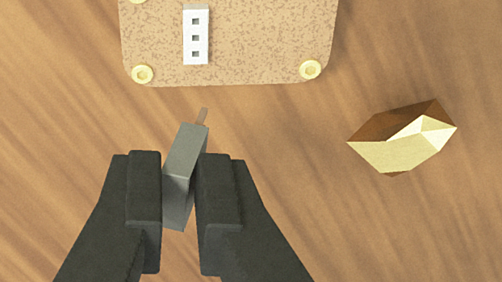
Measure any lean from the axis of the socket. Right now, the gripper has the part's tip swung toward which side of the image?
Right

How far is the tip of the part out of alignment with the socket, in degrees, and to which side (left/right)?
16 degrees, right

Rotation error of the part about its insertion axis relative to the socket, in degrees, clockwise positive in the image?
+5

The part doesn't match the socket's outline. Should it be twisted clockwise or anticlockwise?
anticlockwise

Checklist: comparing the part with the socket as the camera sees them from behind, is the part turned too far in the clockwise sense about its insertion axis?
Yes
